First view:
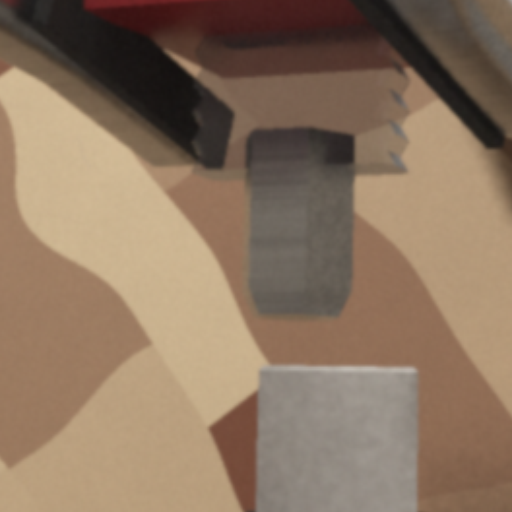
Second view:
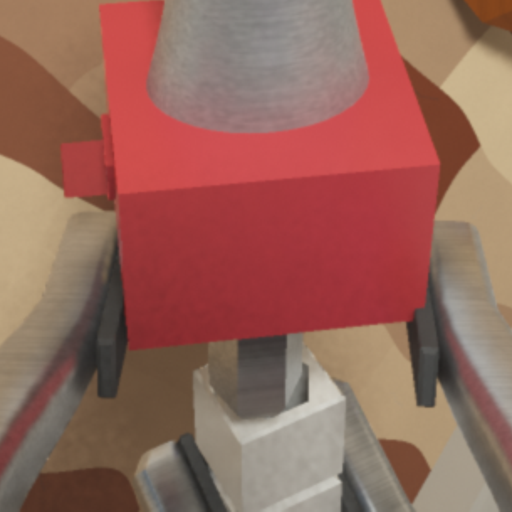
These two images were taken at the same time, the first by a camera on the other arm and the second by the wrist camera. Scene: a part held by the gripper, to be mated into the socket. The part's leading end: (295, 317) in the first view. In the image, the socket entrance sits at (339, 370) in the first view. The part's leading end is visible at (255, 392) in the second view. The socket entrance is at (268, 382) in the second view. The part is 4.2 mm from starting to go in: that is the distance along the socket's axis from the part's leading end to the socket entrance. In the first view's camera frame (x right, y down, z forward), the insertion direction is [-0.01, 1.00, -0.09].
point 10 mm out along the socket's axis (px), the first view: (340, 254)
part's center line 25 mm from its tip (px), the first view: (302, 26)
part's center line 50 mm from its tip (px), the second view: (258, 15)
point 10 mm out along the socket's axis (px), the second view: (268, 320)
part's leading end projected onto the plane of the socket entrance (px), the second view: (255, 418)
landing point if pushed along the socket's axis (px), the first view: (295, 367)
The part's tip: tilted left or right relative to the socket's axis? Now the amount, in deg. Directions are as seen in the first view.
0°
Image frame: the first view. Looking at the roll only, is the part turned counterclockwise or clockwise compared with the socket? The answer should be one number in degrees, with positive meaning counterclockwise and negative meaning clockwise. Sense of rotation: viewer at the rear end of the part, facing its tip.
-20
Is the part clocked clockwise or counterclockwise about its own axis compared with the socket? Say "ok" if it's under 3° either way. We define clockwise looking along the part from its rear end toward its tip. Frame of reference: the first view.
clockwise
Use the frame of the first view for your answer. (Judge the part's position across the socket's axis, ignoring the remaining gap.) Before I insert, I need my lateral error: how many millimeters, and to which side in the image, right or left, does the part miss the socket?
3.8 mm, left
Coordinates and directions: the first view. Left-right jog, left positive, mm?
-3.8 mm
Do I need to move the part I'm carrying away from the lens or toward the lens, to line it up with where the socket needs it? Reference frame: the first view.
I need to move it away from the lens.
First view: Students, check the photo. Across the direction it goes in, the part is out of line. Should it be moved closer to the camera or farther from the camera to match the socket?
Farther
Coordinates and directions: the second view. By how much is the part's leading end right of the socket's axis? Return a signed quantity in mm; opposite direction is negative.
-1.5
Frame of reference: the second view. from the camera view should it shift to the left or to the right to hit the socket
to the right
